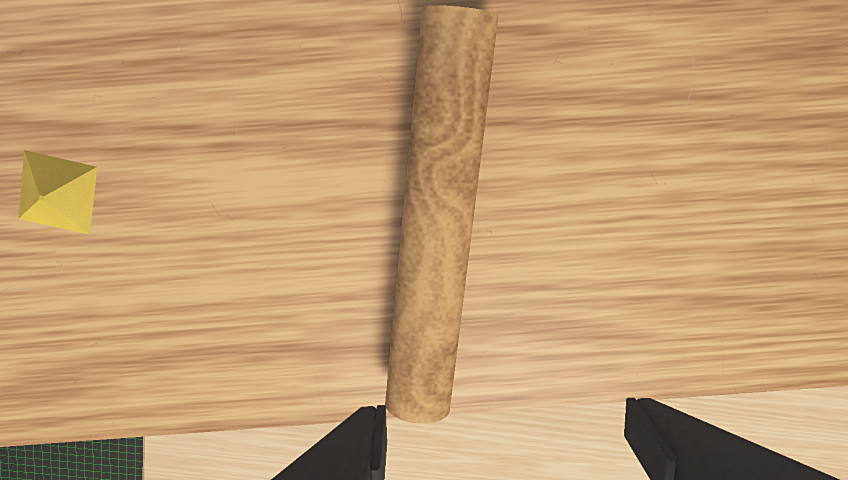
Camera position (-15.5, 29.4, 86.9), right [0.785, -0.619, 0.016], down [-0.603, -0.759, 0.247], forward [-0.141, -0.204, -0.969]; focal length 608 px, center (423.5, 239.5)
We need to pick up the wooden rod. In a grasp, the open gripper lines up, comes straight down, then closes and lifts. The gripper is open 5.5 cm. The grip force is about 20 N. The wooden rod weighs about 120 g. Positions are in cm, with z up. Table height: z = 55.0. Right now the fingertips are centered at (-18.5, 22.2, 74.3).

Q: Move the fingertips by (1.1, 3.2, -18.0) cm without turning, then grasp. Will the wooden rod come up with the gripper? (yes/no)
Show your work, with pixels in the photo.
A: Open fingertips: (379, 174) and (488, 171)
Their height above the table: 1.3 cm
Way in: clear.
The fingers overlap it by 2.3 cm from their tips.
Width at the pads: 3.6 cm
Once gripped, the pads press on it about 5° from head-on.
Weight: about 120 g
Center of mass: (437, 224), 2.6 cm horizontally from the middle of where it's gripped
The pads can hold that.
Answer: yes
